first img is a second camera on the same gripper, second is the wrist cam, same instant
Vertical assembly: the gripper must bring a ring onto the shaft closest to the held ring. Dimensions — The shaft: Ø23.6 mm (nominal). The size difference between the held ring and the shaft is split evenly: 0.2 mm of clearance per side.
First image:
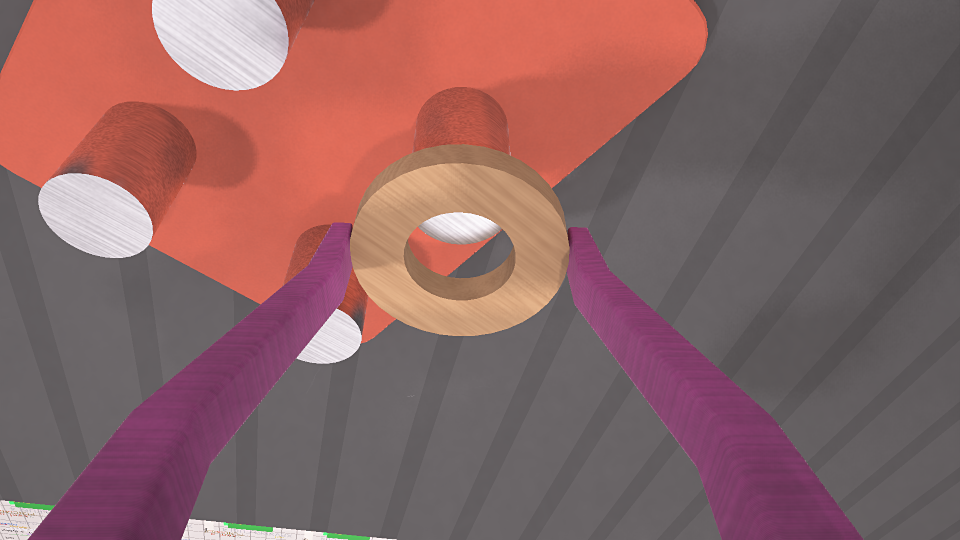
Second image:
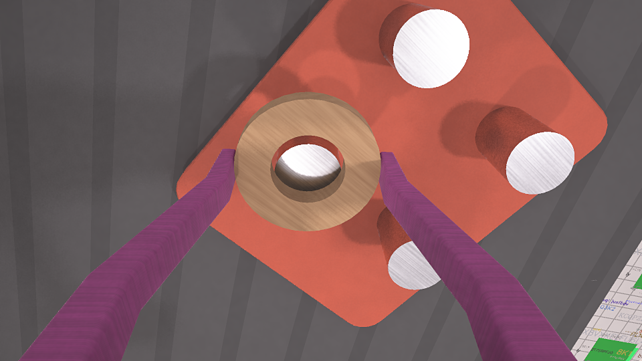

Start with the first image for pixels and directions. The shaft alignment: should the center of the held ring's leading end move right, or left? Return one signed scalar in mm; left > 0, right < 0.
0
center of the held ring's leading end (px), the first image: [460, 237]
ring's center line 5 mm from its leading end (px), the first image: [460, 250]
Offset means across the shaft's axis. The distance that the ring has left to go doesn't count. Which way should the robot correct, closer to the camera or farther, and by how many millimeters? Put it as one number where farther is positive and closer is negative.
-7 mm
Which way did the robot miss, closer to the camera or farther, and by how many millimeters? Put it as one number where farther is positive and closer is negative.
+7 mm
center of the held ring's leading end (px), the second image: [307, 160]
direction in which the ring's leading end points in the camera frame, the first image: [0.01, -0.64, 0.77]
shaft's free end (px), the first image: [460, 203]
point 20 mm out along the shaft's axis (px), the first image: [459, 263]
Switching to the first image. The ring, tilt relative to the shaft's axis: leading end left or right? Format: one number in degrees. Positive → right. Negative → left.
1
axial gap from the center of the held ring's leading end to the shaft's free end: 3 mm
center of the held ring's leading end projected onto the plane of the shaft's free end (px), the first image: [461, 229]
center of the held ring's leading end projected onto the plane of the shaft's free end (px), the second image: [307, 156]
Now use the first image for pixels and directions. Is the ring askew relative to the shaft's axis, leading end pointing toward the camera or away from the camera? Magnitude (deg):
away, 3°
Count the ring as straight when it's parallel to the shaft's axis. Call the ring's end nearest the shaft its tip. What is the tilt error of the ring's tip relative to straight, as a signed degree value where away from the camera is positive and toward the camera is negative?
+3°
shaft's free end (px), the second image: [307, 175]
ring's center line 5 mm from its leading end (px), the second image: [307, 166]
